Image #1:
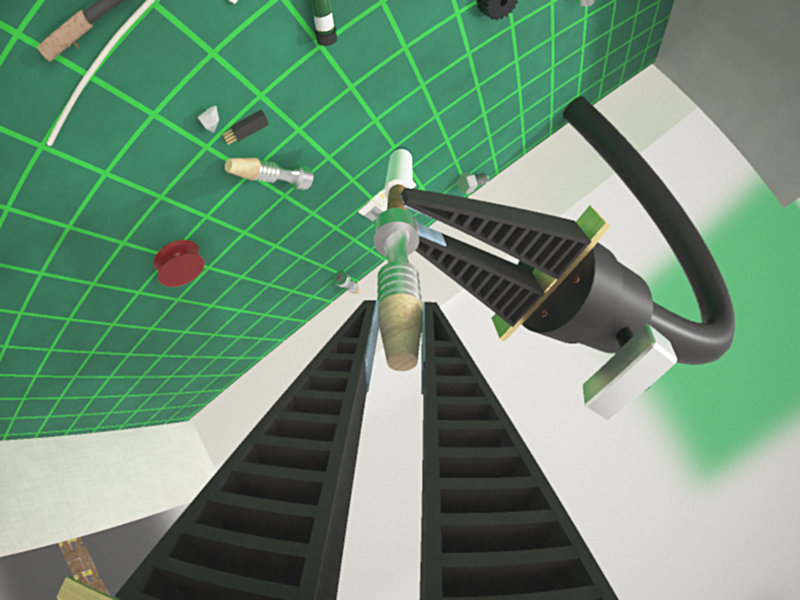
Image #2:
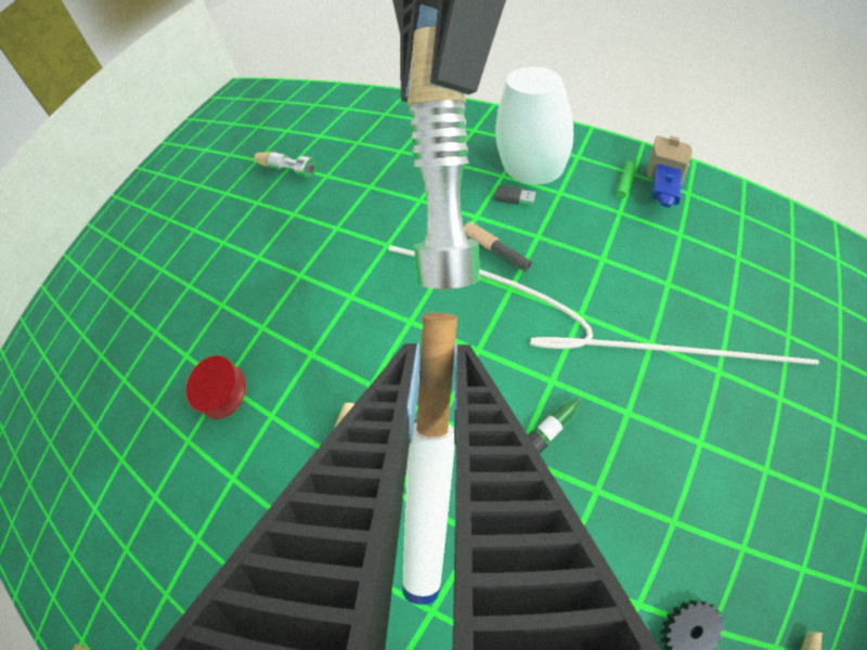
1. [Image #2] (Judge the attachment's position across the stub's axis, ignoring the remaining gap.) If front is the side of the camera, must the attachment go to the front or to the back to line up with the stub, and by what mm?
To the front, 1 mm.
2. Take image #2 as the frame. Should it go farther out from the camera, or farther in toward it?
Farther in toward the camera, 1 mm.
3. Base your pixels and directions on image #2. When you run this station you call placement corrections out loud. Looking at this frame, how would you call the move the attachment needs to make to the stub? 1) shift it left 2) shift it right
1
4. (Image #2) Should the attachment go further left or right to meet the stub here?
left
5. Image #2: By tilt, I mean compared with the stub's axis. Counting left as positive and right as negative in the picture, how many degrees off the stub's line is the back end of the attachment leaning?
7°
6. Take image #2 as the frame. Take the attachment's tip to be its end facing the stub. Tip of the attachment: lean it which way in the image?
Left
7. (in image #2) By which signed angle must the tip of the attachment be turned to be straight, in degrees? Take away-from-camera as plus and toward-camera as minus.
-8°
